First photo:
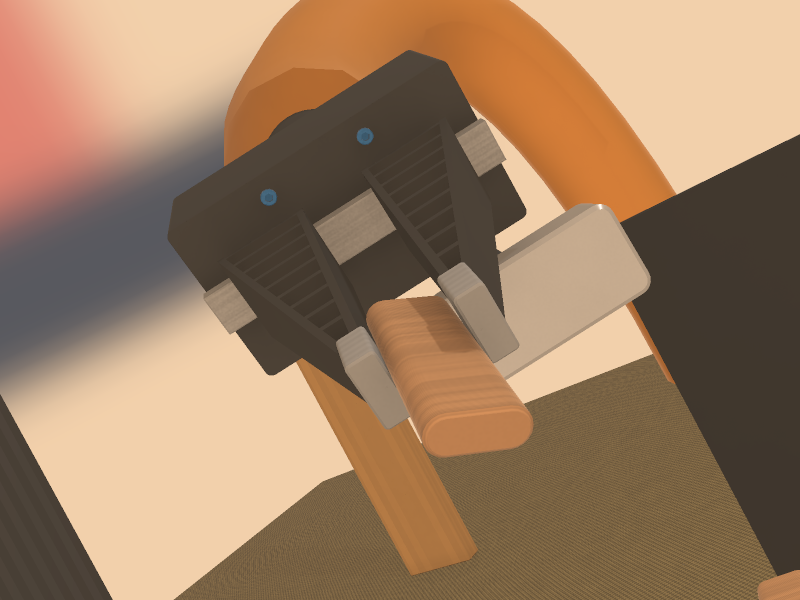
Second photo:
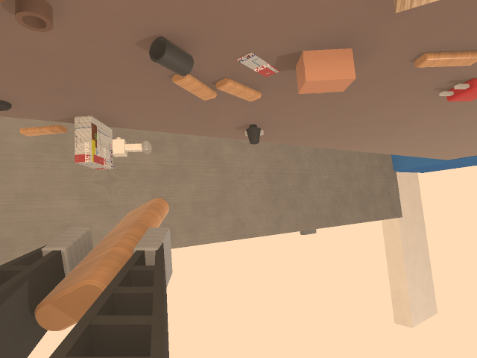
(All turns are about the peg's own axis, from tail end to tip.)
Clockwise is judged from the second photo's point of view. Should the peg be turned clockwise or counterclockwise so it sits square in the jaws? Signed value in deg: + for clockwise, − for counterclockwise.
29
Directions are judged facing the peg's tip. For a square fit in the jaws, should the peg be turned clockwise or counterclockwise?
Counterclockwise
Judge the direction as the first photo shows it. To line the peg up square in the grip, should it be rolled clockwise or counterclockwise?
Counterclockwise
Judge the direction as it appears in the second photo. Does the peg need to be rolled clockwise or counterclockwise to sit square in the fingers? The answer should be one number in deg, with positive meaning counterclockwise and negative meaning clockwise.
-29
